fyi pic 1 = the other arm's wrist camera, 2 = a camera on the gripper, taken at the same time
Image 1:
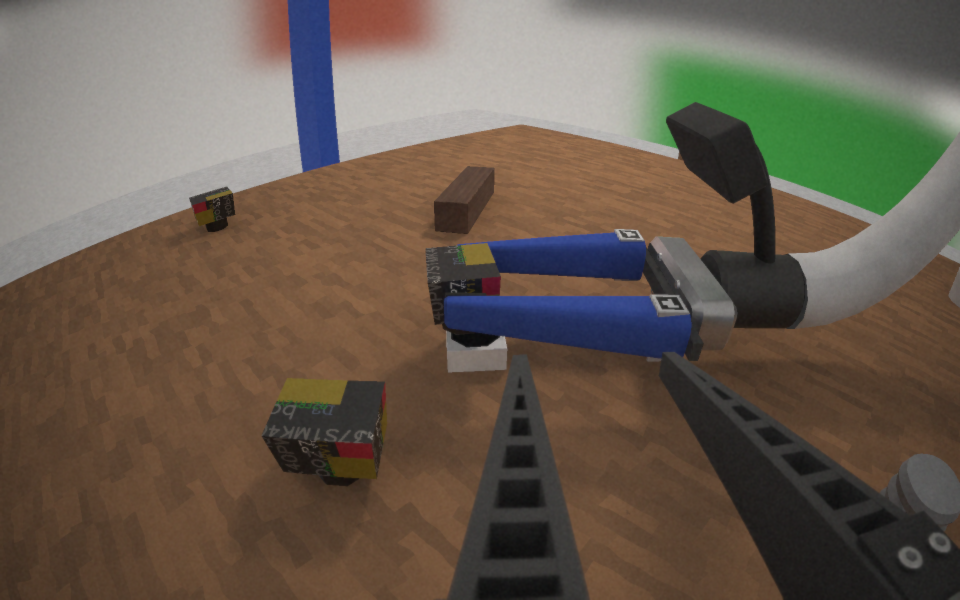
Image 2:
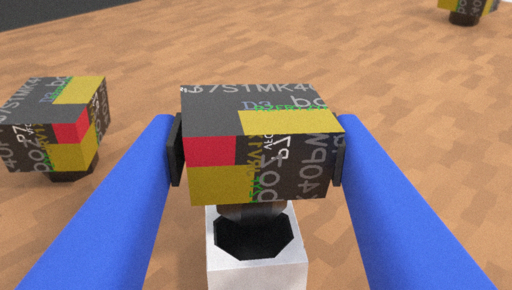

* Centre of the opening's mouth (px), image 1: (475, 332)
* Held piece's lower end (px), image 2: (249, 202)
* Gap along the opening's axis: 0.007 m
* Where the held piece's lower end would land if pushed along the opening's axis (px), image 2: (249, 217)
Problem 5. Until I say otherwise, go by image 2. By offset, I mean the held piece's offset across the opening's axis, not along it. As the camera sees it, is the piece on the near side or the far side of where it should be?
the far side
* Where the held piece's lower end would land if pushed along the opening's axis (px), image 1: (464, 333)
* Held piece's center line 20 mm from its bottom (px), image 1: (462, 293)
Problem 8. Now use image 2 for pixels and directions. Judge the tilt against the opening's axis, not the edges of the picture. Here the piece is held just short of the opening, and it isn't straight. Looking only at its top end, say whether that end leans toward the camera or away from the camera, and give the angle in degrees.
Away from the camera, 2°
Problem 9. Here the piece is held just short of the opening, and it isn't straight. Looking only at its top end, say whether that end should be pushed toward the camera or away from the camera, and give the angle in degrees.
Toward the camera, 2°
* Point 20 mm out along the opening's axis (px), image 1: (475, 304)
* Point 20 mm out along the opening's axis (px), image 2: (252, 187)
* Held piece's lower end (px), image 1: (463, 323)
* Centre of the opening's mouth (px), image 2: (252, 229)
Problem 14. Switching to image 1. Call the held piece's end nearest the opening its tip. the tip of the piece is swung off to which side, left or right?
right
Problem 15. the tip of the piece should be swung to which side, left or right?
left
